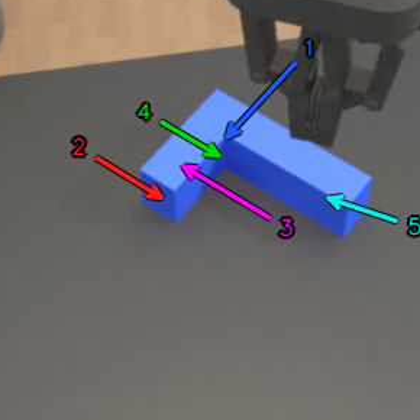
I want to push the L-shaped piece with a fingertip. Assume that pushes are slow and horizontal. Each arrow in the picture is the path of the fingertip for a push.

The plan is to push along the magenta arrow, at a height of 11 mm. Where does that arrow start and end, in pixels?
From (269, 217) to (184, 166)

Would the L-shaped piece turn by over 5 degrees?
Yes
